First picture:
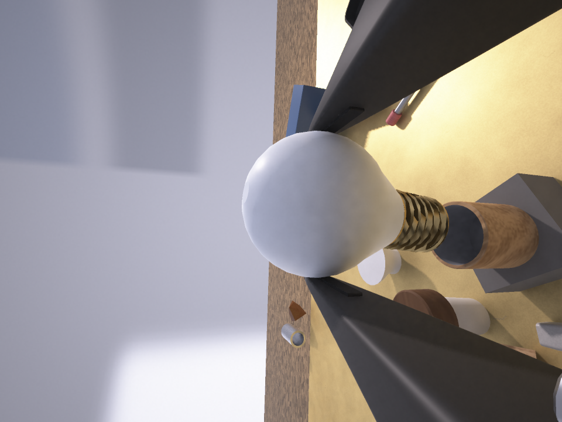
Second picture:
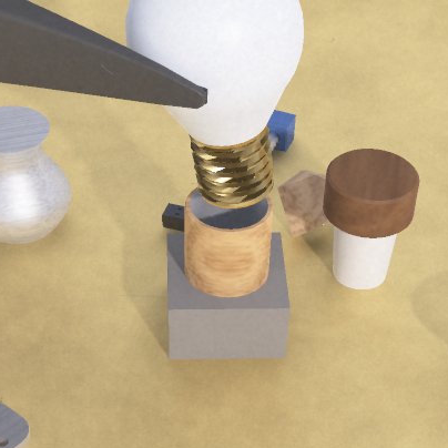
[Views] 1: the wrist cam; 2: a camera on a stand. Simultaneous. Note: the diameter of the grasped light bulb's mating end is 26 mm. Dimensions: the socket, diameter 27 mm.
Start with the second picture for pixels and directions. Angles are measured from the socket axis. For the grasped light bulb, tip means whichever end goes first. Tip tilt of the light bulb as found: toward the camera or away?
As found, the tip is tilted 3° away from the camera.
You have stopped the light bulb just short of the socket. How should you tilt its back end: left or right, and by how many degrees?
Right, 9°
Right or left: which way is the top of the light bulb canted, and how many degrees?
Left, 9 degrees
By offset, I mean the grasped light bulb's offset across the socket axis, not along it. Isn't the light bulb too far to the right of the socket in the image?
Yes
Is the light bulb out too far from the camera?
No
